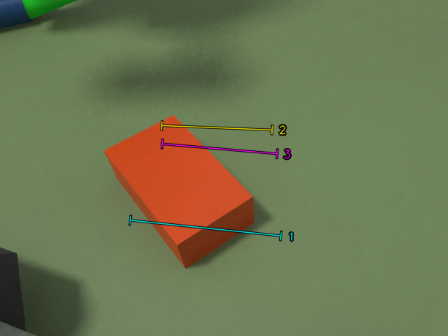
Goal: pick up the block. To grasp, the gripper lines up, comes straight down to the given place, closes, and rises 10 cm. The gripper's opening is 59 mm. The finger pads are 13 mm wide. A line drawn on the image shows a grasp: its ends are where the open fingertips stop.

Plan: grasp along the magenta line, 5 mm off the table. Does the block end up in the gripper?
No
